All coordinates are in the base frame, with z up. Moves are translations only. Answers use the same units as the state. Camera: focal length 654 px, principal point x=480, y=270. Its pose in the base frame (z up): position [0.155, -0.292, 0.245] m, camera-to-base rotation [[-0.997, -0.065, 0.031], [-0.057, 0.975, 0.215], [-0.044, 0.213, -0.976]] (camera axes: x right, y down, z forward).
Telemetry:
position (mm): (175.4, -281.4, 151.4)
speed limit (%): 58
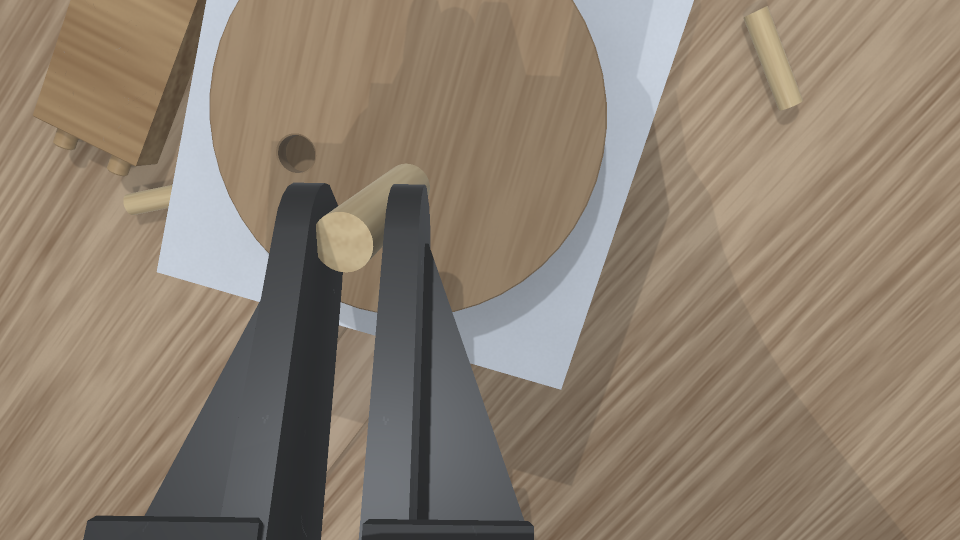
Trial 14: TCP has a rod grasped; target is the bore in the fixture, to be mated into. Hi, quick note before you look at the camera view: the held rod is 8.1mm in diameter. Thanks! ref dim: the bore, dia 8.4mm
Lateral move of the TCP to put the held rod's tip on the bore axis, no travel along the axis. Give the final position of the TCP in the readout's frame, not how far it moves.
(204.9, -284.2, 151.4)
